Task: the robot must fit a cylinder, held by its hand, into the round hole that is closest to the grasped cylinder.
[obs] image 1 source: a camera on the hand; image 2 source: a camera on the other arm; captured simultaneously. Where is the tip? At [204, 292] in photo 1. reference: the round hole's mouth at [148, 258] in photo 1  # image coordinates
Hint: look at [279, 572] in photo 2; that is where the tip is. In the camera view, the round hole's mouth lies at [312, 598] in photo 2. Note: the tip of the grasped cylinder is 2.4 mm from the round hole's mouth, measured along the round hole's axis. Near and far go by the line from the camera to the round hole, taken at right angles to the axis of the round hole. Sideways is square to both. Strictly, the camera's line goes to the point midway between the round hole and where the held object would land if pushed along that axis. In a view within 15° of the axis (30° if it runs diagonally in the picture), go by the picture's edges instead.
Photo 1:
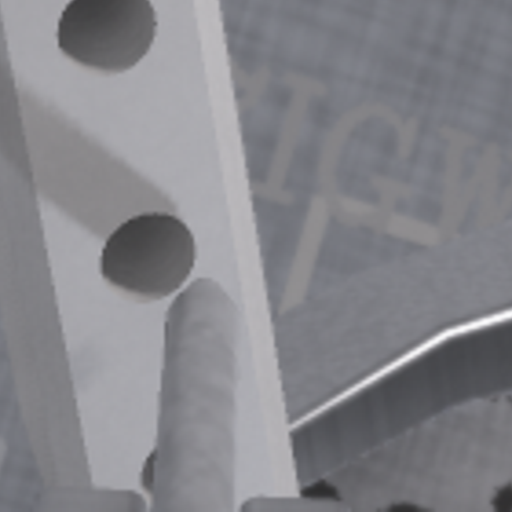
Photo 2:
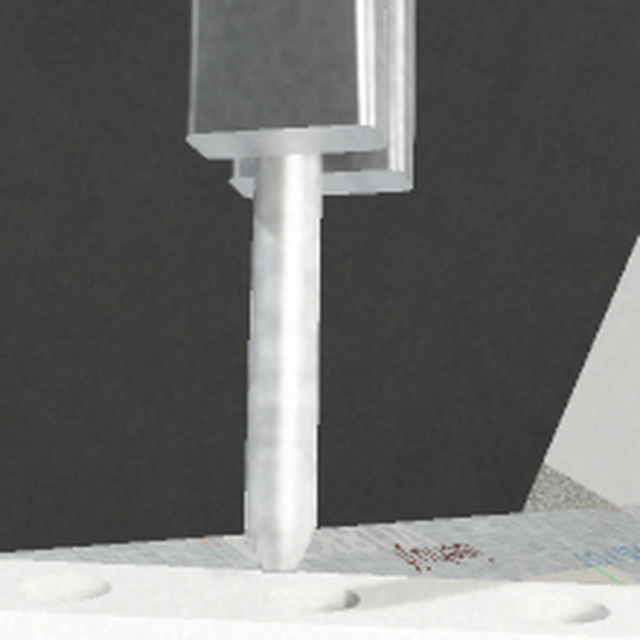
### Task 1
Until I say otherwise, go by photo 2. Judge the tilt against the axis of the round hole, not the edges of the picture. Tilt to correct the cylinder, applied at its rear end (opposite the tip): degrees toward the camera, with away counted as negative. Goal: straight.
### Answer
18°
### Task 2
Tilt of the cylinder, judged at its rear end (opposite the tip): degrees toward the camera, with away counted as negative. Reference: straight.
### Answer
-18°
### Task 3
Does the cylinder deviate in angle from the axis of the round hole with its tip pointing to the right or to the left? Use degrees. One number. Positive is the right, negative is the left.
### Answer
1
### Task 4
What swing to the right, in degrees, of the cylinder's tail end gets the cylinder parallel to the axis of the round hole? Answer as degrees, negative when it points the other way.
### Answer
1
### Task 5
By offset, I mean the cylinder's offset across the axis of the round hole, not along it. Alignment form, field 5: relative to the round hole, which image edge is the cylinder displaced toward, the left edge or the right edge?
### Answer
Left edge
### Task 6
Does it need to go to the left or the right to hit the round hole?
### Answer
right
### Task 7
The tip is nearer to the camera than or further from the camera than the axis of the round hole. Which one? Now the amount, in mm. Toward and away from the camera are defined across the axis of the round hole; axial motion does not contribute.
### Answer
3 mm nearer
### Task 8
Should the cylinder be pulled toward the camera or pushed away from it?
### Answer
pushed
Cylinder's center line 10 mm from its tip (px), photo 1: [199, 392]
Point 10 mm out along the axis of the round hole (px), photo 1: [187, 339]
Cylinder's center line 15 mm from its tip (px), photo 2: [284, 343]
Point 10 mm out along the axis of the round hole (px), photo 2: [318, 447]
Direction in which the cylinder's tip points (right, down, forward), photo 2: [0.00, 0.94, -0.35]
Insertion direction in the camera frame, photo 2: [-0.04, 1.00, -0.05]
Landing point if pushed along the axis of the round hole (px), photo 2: [277, 609]
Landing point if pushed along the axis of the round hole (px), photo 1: [194, 273]
